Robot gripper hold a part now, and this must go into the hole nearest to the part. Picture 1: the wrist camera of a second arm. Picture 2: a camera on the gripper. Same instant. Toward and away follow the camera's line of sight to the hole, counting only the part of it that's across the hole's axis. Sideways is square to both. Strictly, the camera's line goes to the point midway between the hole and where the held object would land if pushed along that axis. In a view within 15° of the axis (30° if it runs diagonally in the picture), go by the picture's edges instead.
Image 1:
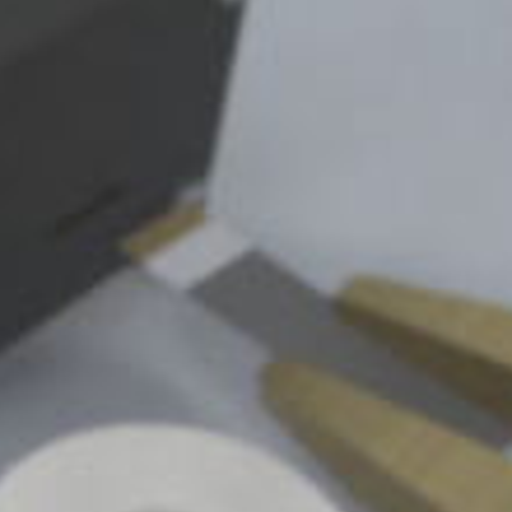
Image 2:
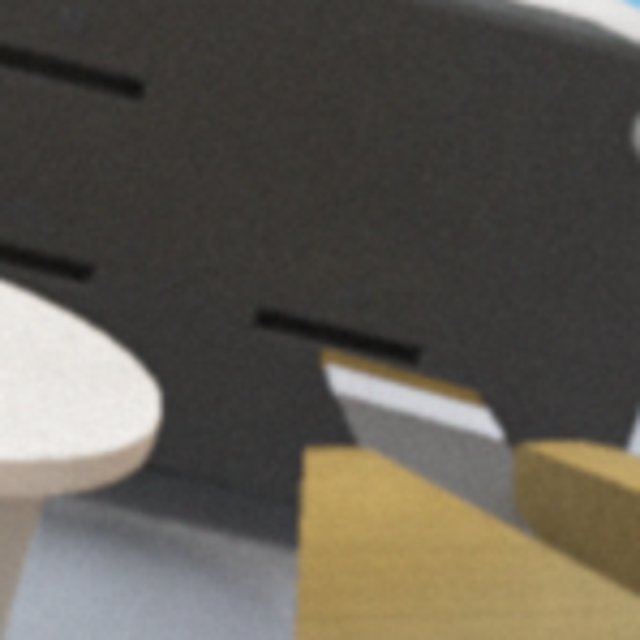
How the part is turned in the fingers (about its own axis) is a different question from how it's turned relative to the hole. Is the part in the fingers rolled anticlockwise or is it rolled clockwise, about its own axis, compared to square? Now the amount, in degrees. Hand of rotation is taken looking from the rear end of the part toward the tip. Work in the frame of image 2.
Clockwise, 17.5 degrees
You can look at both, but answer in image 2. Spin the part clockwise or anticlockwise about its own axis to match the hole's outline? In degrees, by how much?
Anticlockwise, 1.6 degrees
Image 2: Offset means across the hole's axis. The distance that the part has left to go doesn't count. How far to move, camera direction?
2.0 mm toward the camera.
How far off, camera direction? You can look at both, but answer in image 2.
2.0 mm too far from the camera.
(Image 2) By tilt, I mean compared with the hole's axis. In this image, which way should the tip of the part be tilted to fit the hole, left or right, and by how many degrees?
Left, 1.6 degrees
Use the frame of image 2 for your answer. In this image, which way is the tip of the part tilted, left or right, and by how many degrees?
Right, 1.6 degrees
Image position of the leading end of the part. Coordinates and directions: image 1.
x=153, y=224
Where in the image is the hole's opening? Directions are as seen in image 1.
x=90, y=210
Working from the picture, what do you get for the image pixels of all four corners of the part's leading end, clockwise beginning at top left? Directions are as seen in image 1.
x=118, y=244, x=187, y=202, x=187, y=205, x=117, y=247
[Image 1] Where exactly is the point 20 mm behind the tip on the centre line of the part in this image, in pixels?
x=286, y=315
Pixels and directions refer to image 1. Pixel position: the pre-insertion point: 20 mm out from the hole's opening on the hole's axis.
x=223, y=295
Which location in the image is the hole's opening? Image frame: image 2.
x=339, y=339
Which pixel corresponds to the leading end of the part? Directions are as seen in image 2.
x=397, y=372
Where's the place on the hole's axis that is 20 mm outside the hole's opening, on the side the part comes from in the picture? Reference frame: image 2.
x=389, y=426
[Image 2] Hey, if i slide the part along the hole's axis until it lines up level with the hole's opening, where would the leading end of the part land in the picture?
x=379, y=344
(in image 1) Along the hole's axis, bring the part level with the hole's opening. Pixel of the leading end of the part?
x=108, y=196
